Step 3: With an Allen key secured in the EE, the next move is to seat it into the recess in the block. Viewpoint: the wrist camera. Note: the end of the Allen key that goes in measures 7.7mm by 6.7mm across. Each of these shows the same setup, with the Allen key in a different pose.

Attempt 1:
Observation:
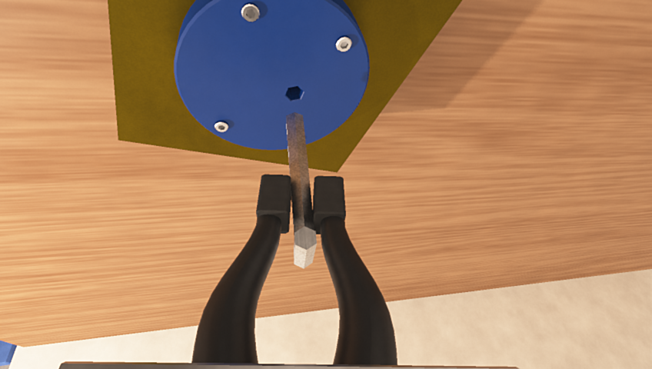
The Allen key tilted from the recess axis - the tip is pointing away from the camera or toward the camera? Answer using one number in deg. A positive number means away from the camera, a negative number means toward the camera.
-6

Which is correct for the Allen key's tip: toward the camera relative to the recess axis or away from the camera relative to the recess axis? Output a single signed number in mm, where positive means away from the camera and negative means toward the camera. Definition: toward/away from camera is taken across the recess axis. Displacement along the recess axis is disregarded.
-2.9

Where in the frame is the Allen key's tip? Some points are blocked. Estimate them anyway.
(294, 117)

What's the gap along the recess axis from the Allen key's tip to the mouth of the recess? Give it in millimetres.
18.3 mm

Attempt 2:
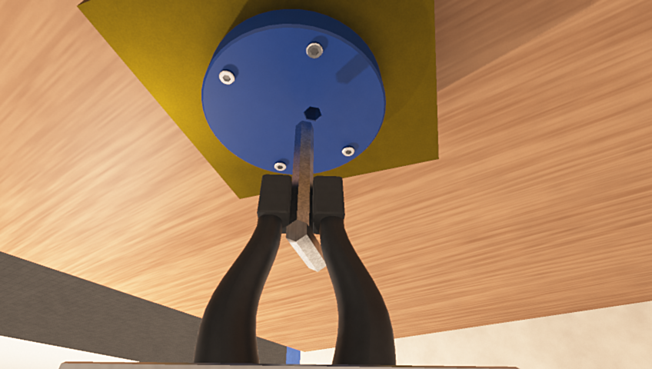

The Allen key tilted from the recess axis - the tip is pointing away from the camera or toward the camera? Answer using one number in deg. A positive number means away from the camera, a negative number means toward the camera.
0

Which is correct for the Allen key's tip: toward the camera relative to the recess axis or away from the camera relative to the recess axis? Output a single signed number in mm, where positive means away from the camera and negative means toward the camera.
-2.5

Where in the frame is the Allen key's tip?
(304, 126)

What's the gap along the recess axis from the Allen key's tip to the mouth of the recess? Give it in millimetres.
11.8 mm

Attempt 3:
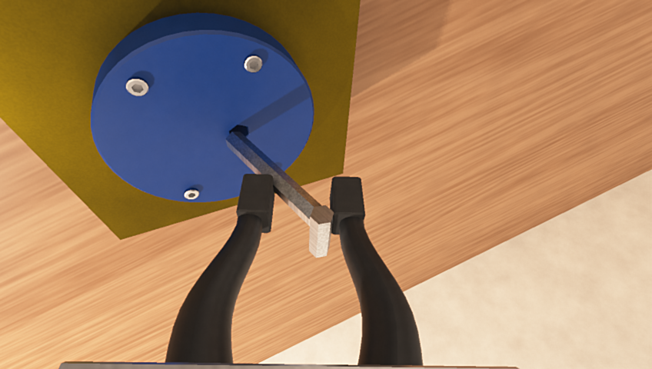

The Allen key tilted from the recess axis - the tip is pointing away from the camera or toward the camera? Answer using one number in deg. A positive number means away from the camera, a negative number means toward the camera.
-1

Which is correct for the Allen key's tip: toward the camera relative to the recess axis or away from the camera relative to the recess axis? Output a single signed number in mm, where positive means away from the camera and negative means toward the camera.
0.7

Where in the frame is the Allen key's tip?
(233, 138)

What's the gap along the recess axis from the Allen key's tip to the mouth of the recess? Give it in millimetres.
1.2 mm

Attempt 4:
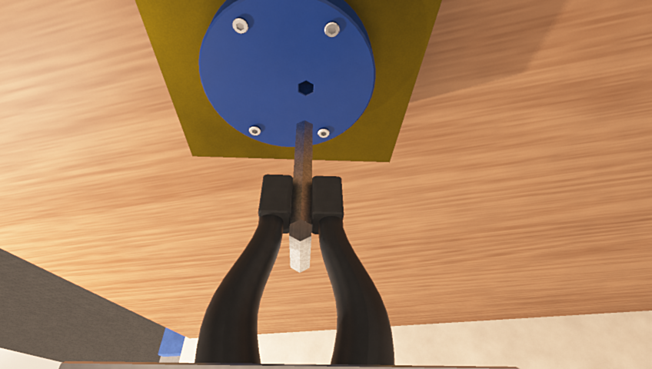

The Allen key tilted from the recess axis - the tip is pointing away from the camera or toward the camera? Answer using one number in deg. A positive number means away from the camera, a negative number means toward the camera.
0

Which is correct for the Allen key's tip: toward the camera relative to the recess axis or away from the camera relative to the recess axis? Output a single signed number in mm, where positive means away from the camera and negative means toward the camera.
0.0

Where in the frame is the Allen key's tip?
(304, 126)

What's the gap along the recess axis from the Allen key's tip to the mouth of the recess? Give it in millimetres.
27.6 mm

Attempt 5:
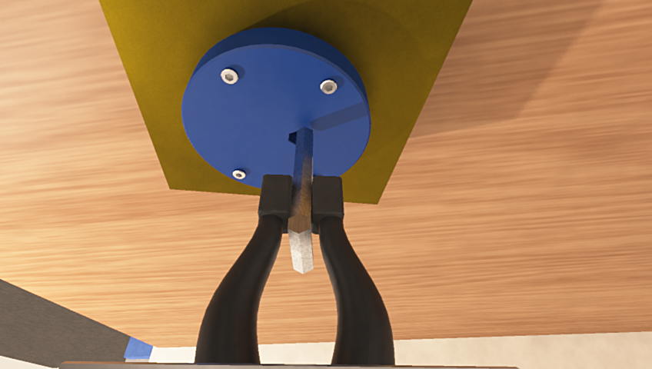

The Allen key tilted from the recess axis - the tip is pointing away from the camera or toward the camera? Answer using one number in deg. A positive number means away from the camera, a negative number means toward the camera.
7

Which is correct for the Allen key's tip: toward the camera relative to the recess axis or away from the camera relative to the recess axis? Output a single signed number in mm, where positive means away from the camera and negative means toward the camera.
-5.8

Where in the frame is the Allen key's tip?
(305, 133)

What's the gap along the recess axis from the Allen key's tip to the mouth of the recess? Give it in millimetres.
2.9 mm

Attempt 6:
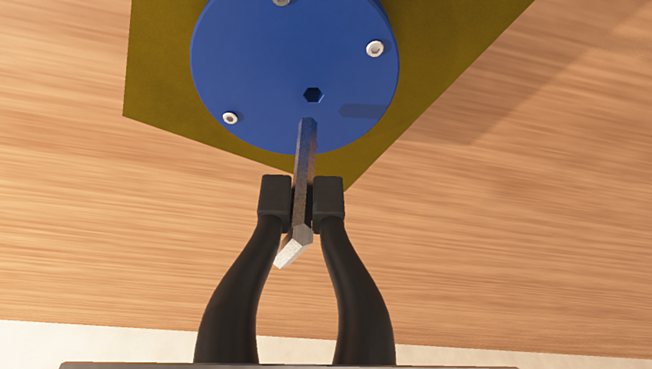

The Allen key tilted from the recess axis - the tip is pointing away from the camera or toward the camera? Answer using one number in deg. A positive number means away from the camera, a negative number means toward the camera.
-5

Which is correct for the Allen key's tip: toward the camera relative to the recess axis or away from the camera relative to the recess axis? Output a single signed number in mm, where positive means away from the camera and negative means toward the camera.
7.2

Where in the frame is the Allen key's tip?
(308, 122)

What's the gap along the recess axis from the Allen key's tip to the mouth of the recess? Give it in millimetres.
8.5 mm

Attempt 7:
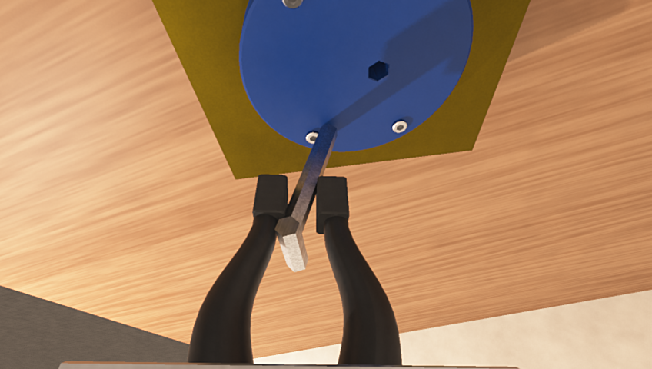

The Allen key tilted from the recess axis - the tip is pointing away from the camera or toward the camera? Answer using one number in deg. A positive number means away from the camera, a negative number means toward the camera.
7

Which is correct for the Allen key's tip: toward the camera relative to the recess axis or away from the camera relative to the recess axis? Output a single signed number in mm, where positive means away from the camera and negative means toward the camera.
19.7

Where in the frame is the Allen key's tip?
(329, 130)

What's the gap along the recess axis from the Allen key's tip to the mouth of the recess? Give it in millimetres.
1.2 mm

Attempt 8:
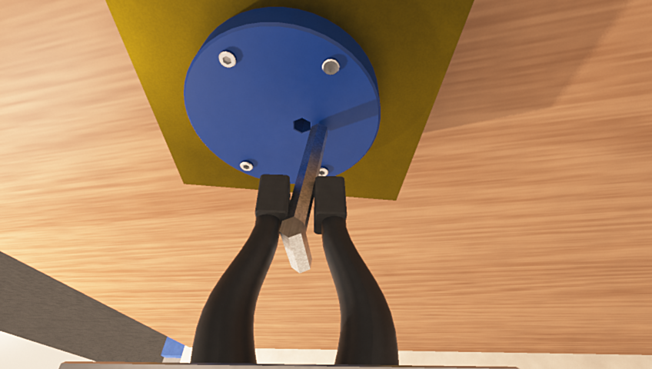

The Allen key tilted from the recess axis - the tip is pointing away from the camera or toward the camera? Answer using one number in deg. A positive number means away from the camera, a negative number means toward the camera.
1

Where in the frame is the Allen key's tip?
(319, 129)

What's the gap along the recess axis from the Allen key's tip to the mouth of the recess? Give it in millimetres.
1.9 mm
